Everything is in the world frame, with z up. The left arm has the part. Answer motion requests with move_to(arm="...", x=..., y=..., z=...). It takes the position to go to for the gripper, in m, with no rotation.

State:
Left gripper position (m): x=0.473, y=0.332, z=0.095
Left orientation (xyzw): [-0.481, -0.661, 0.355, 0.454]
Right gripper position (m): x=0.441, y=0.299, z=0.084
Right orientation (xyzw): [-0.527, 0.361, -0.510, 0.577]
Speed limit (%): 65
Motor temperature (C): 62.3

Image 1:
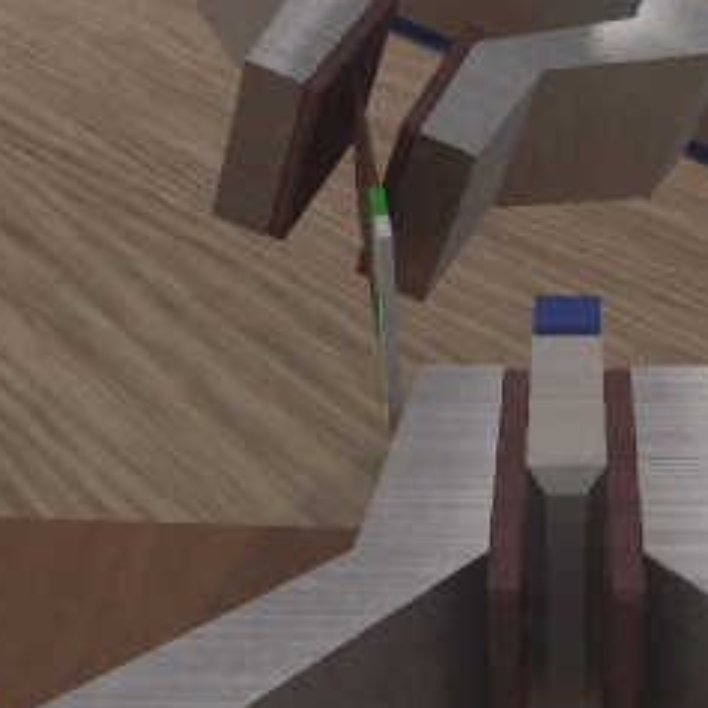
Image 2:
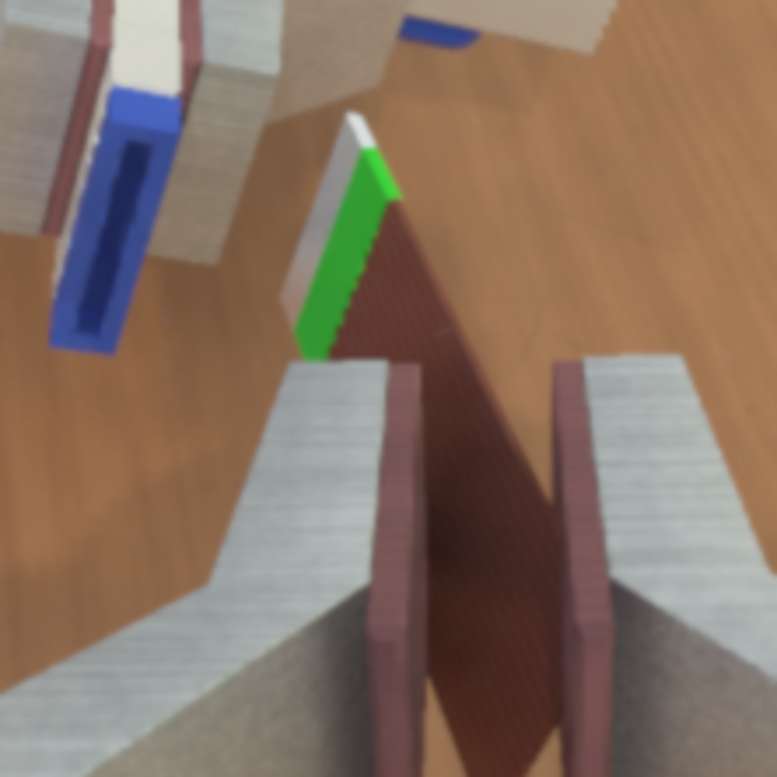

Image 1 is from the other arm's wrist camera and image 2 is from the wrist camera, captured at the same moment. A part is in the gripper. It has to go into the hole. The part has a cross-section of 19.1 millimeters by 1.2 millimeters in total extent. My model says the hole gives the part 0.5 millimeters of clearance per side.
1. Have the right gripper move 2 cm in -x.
move_to(arm="right", x=0.421, y=0.299, z=0.084)
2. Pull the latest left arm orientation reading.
[-0.481, -0.661, 0.355, 0.454]
